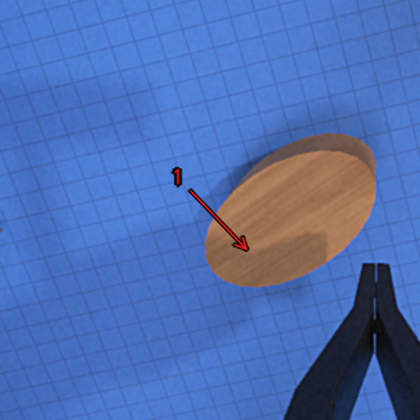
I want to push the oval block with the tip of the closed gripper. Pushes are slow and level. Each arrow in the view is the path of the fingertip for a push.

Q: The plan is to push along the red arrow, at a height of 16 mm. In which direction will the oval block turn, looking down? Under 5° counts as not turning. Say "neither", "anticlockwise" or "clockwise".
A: anticlockwise
